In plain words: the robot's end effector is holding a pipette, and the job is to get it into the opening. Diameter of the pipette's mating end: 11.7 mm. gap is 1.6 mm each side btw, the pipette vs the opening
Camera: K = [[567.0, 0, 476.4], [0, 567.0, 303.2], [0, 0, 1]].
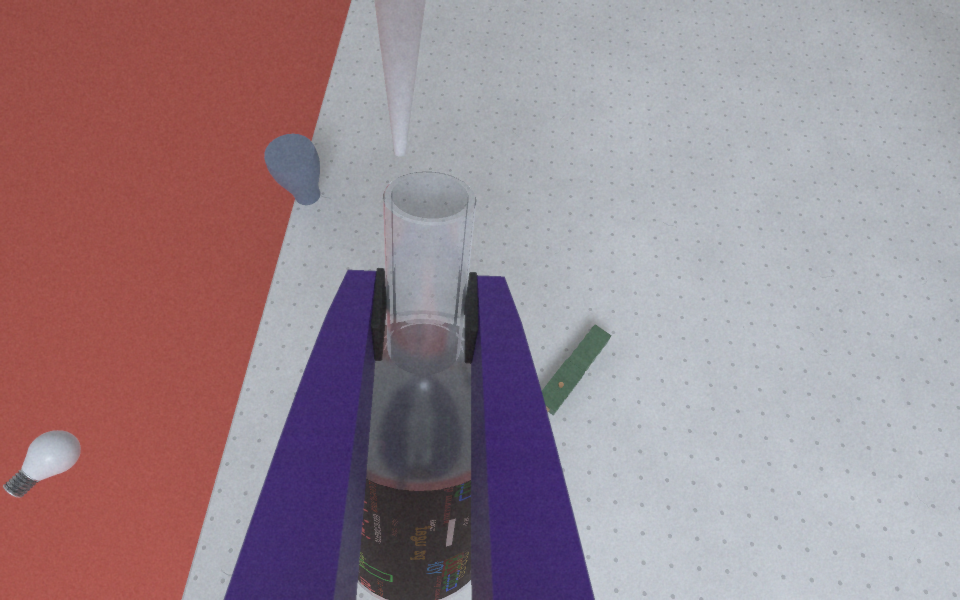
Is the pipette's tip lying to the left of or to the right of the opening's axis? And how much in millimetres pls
left, 6.2 mm
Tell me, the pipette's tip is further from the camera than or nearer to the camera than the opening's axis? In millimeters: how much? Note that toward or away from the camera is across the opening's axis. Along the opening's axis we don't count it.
further, 13.8 mm
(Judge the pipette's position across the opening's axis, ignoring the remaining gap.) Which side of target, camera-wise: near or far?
Far.
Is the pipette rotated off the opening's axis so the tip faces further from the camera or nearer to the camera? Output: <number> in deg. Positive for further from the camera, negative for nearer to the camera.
0
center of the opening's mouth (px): (430, 195)
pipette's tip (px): (399, 153)
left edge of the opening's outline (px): (391, 194)
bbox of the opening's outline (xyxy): [391, 174, 468, 218]
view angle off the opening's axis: 56°
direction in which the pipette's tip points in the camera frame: [-0.09, 0.71, 0.70]
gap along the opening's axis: 0.9 mm
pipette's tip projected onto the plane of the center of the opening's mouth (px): (399, 157)
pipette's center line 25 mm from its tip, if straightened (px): (399, 28)
